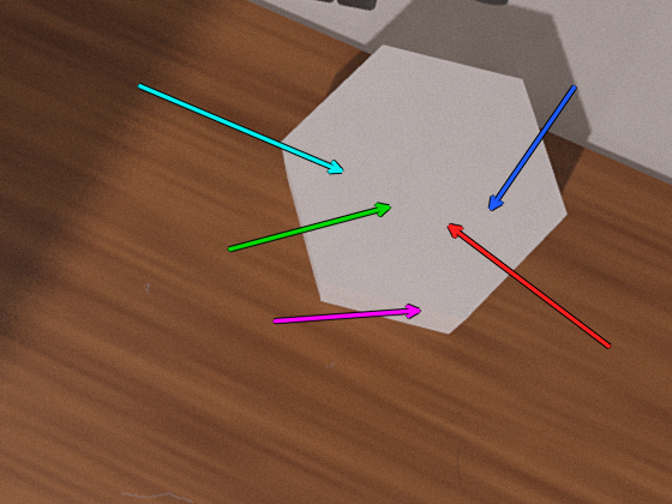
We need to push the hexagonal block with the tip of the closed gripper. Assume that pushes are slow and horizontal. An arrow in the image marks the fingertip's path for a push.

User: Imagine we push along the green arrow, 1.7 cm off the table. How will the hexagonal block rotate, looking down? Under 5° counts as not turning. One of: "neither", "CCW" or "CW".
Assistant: neither
